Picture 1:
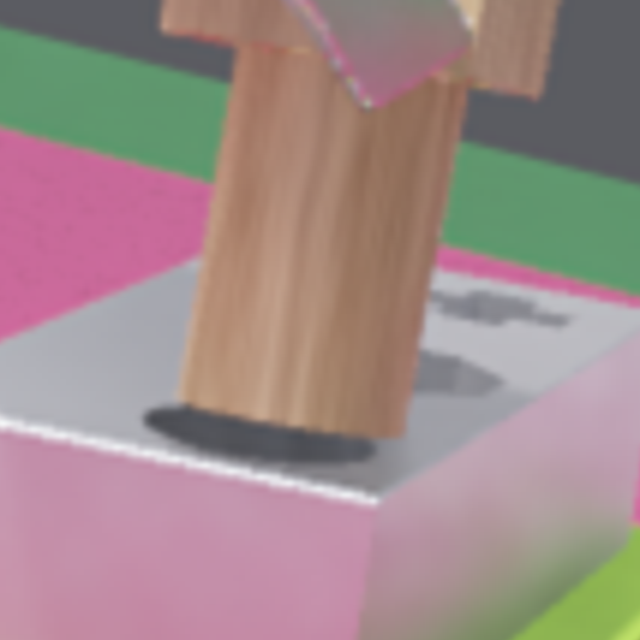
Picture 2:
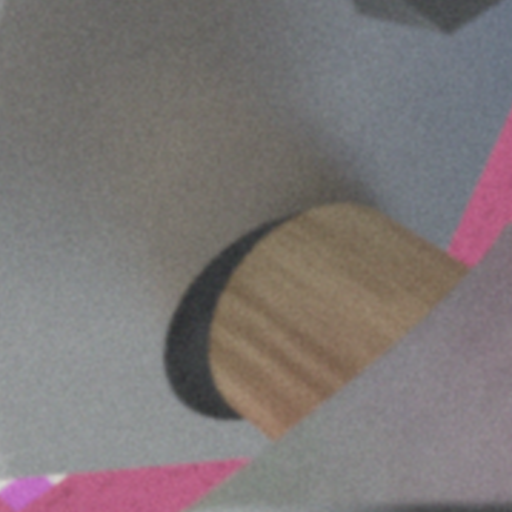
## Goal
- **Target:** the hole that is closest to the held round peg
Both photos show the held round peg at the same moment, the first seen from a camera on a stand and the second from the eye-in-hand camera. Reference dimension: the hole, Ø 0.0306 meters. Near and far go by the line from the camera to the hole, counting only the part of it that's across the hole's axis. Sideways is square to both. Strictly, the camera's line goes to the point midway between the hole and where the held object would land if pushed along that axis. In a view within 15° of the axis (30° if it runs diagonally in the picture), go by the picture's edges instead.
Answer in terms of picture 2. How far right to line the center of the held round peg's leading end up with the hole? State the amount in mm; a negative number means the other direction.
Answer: -3
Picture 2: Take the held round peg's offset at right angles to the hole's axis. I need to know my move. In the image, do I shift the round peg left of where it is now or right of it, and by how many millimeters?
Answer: Left of it, 3 mm
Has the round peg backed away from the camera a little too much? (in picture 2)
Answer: Yes
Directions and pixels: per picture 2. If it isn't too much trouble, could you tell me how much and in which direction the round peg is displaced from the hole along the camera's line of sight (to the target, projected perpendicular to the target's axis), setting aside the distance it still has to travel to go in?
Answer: 1 mm away from the camera
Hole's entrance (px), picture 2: (281, 318)
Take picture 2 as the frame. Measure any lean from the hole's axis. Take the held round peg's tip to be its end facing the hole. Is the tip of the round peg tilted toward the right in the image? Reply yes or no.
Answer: no
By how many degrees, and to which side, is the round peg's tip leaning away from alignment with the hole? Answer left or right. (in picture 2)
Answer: 7 degrees, left
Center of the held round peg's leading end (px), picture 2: (319, 316)
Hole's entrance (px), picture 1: (259, 433)
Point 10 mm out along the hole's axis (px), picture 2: (325, 365)
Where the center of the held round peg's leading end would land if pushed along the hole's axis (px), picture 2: (308, 305)
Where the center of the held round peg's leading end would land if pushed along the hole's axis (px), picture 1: (287, 436)
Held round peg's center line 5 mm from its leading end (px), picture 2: (342, 333)
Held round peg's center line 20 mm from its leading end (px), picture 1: (317, 266)
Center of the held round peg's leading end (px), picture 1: (289, 417)
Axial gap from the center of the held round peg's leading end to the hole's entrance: 2 mm
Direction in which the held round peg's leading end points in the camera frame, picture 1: [-0.17, 0.98, 0.10]
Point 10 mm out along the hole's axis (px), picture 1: (269, 359)
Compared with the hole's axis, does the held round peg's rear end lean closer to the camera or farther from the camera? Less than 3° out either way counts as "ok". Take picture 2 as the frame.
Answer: Closer
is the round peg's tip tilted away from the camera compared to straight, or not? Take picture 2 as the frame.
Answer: yes
